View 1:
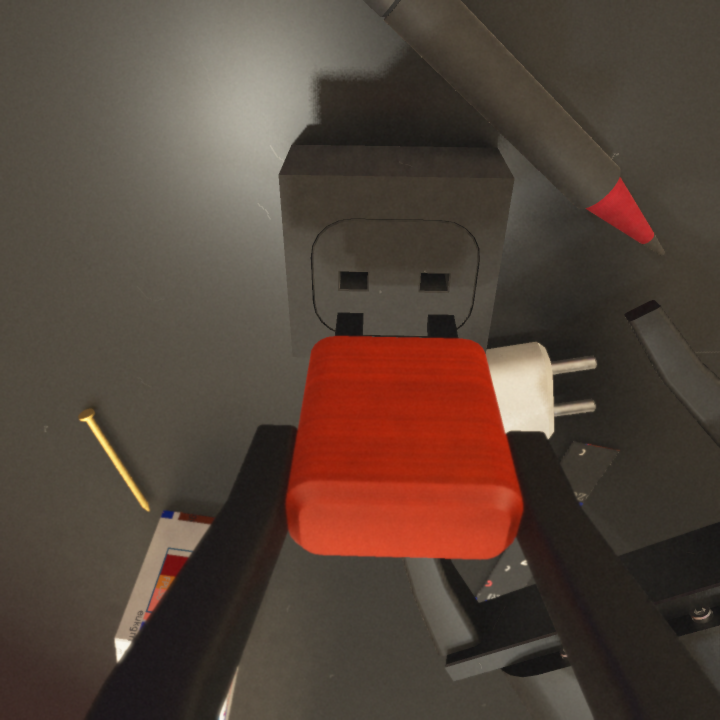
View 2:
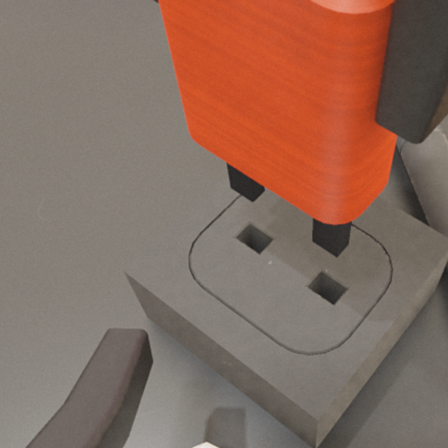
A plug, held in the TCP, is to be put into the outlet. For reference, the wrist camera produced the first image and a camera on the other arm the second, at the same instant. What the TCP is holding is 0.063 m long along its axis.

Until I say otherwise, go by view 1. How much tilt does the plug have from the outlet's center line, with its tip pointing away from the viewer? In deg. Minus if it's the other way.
0
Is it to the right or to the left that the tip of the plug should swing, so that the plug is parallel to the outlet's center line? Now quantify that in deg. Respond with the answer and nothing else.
0°
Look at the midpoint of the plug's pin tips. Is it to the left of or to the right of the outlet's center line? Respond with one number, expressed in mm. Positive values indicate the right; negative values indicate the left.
0
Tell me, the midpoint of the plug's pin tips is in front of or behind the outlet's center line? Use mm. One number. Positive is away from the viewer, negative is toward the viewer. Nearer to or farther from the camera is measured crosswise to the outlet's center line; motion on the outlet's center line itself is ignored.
0
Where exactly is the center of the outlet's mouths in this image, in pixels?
[393, 282]
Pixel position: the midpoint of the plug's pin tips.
[395, 319]
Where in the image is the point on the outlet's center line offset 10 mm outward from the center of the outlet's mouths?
[394, 300]
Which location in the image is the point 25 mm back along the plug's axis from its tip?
[397, 382]
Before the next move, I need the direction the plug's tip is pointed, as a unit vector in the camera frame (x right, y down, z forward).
[0.03, -0.59, 0.81]
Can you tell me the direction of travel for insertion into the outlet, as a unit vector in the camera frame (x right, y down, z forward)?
[0.03, -0.59, 0.81]
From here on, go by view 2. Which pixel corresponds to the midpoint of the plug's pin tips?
[288, 216]
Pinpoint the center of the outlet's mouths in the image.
[290, 261]
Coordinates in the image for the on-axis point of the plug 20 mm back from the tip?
[286, 152]
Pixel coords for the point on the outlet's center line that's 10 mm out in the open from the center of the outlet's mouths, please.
[289, 238]
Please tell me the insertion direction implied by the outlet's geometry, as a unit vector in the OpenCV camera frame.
[0.00, 0.51, 0.86]
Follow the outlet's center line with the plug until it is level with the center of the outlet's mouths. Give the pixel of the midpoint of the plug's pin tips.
[289, 262]
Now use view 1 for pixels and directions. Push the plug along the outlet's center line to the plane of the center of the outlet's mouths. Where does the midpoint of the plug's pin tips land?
[393, 282]
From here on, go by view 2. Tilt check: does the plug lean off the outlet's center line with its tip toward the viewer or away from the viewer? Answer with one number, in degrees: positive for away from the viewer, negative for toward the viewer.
0
